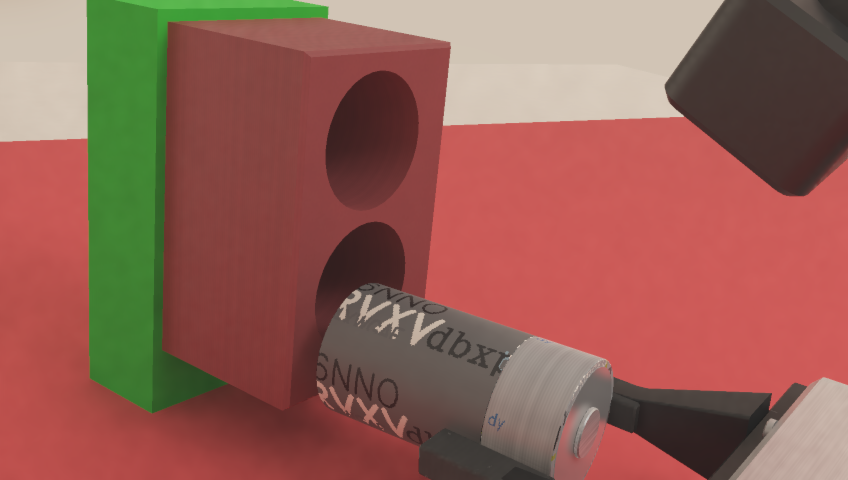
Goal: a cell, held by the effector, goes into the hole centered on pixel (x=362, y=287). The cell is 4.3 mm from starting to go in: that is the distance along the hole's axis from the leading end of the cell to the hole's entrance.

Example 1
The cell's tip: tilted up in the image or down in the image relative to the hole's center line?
down
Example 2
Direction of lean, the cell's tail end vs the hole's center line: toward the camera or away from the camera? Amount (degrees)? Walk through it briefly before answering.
Tip at (356, 346)
50 mm back along its center line: (538, 414)
If it were straight, that would be at (527, 420)
The difference has a component of 9.6 px away from the camera
At about 1.92 px/mm, that's 9.6 / 1.92 = 5.0 mm
Its tail end leans asin(5.0 / 50) = 6° that way, so its tip points toward the camera
=> 6° away
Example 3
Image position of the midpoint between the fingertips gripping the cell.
(489, 408)
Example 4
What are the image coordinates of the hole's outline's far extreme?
(397, 303)
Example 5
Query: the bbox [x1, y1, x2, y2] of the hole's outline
[315, 221, 405, 351]
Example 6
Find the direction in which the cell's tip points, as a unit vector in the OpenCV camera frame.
[-0.85, -0.25, 0.47]
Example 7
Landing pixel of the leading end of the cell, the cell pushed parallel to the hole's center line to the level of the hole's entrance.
(343, 341)
